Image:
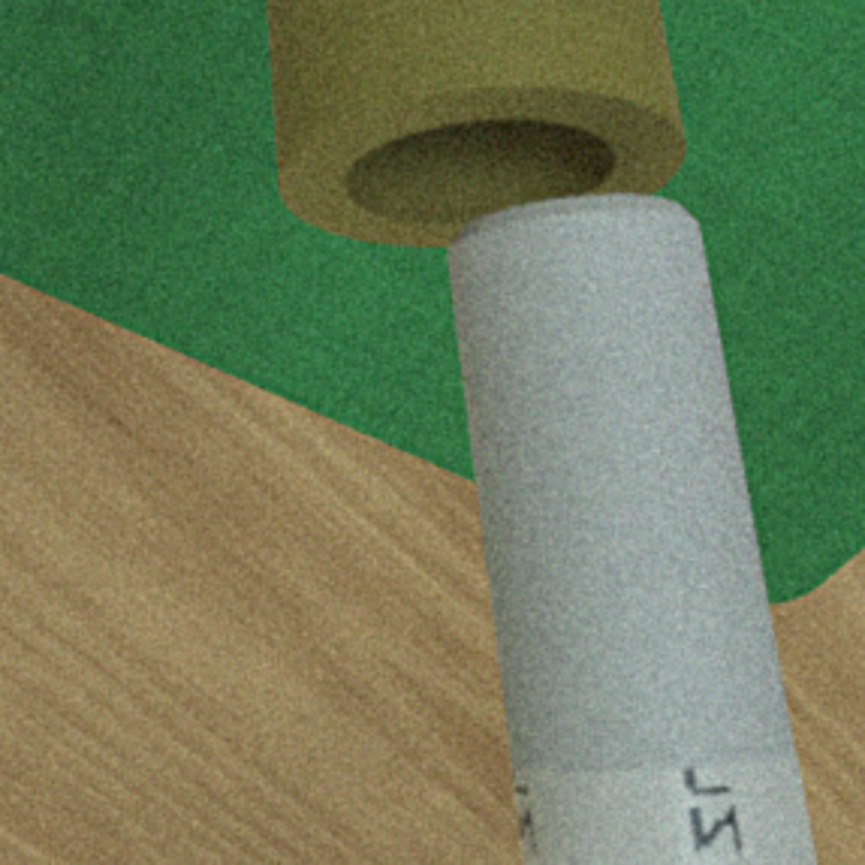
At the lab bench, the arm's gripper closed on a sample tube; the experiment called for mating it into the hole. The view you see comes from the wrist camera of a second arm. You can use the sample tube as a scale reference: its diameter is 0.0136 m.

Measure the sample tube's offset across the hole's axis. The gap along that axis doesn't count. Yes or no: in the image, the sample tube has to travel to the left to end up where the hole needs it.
Yes
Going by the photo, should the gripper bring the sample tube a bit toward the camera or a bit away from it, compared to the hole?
A bit away from the camera, 1.2 mm.
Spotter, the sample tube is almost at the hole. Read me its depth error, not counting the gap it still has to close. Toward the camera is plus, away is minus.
+1.2 mm
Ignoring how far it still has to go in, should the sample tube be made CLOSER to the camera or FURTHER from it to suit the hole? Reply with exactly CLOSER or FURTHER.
FURTHER
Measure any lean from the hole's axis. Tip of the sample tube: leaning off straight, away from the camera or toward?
Toward
